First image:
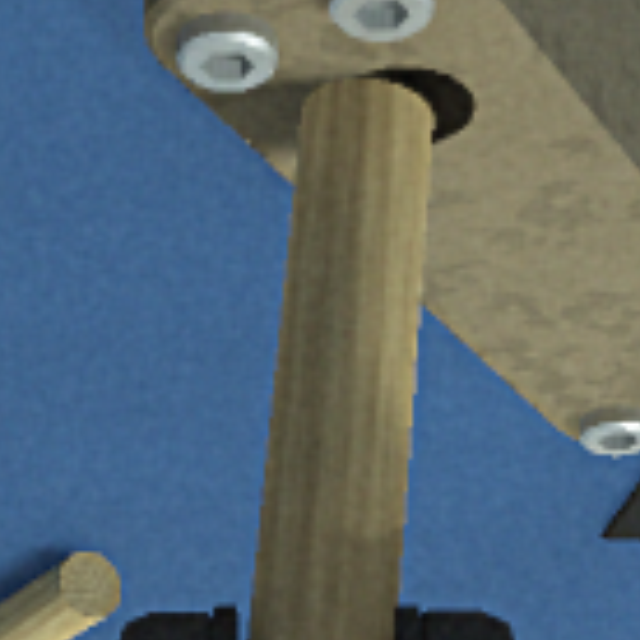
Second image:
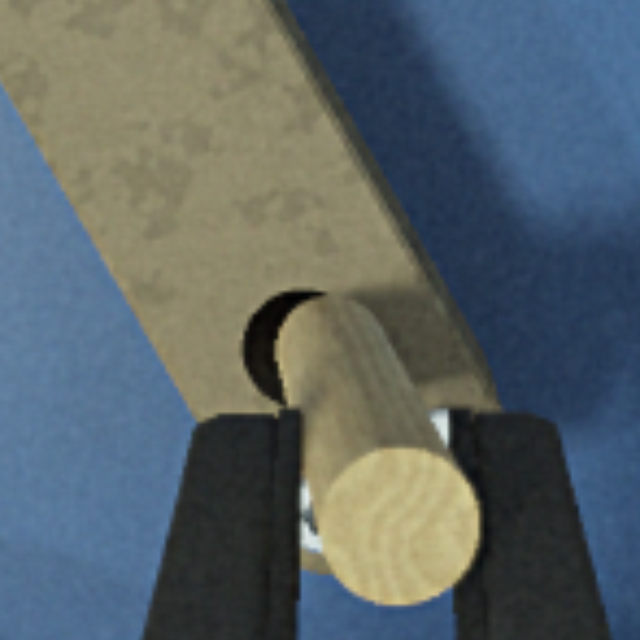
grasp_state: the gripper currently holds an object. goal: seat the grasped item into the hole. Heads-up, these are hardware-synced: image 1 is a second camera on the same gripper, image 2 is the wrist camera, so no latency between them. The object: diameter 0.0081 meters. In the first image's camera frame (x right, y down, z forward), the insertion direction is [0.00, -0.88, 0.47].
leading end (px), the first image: [367, 116]
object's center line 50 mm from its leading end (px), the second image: [397, 521]
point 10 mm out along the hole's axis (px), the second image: [297, 373]
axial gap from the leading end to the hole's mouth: 1 mm
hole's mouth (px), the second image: [302, 348]
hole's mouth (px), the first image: [401, 108]
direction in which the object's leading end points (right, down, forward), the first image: [0.09, -0.88, 0.46]
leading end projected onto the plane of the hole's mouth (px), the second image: [331, 348]
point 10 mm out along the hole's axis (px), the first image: [405, 249]
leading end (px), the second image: [330, 349]
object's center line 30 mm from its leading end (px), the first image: [328, 568]
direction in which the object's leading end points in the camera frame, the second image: [-0.08, -0.08, 0.99]
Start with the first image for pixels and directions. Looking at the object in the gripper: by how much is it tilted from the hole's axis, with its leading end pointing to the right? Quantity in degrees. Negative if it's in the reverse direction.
+5
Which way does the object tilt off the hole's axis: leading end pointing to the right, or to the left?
right
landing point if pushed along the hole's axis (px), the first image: [367, 109]
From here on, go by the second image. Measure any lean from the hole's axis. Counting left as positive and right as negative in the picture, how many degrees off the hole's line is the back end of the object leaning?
-5°
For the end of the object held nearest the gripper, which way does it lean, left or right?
right
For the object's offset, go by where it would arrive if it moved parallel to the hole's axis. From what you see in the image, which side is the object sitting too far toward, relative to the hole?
The right
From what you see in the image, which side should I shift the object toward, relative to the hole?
The left
